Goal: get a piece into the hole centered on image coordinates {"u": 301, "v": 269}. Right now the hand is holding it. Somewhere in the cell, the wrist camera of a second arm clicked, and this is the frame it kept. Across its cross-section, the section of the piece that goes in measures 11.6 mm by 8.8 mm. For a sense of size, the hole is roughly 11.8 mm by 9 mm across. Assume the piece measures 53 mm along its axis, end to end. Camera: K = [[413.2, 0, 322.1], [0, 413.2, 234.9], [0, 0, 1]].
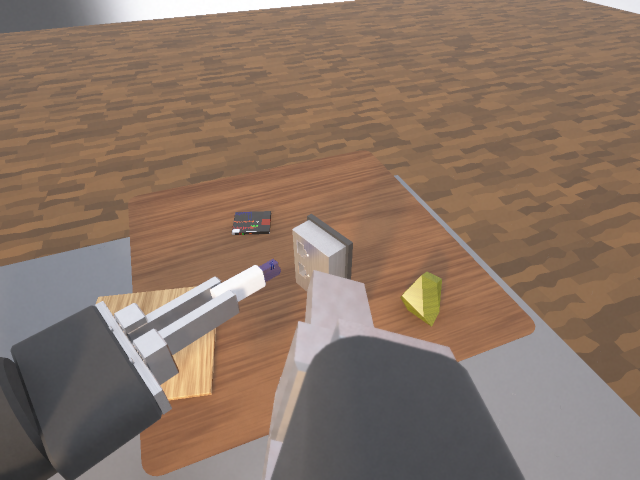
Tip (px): (276, 266)
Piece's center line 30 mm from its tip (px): (243, 284)
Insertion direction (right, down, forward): [0.75, -0.43, 0.50]
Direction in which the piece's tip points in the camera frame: [0.76, -0.42, 0.49]
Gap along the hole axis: 13.1 mm
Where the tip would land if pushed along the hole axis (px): (290, 258)
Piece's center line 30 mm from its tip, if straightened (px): (244, 285)

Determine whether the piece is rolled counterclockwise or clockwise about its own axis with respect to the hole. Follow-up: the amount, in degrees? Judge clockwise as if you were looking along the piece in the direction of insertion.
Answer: Hard to tell from this view: somewhere between 19° clockwise and 13° counterclockwise. I'd look again from closer, or from another side.

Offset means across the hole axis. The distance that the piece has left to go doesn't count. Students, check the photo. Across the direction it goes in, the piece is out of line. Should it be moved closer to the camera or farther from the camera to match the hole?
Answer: Closer

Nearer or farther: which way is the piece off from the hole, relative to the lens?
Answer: Farther

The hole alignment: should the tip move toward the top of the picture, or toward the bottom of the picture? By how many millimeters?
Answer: Down, 12.3 mm

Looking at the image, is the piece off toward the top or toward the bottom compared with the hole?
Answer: It's off toward the top of the image.

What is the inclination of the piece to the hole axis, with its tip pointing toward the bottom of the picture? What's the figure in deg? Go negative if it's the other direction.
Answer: 1

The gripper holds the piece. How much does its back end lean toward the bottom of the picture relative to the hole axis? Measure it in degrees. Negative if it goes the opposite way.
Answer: -1
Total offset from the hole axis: 14.3 mm
